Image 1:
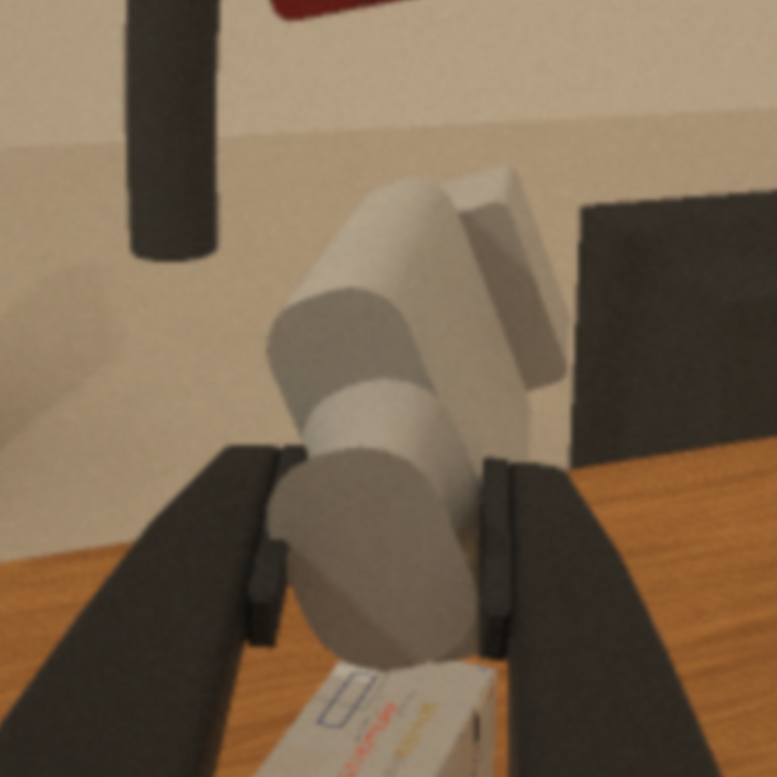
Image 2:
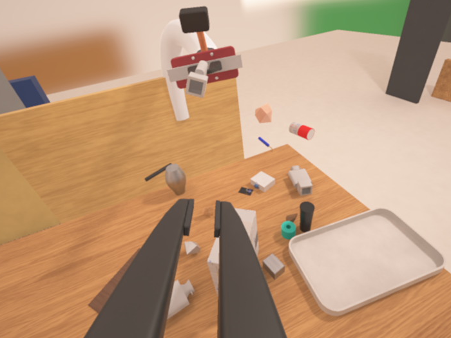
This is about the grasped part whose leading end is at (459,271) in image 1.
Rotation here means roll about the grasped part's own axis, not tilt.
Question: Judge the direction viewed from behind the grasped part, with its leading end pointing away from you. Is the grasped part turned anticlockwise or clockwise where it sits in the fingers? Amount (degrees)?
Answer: 25.0° anticlockwise

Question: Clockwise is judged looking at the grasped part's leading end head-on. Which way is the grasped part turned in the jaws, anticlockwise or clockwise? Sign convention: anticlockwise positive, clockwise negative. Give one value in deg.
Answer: -25.0

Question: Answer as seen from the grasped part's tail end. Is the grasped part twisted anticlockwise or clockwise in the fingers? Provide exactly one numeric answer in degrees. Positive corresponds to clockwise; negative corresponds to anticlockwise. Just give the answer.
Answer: -25.0
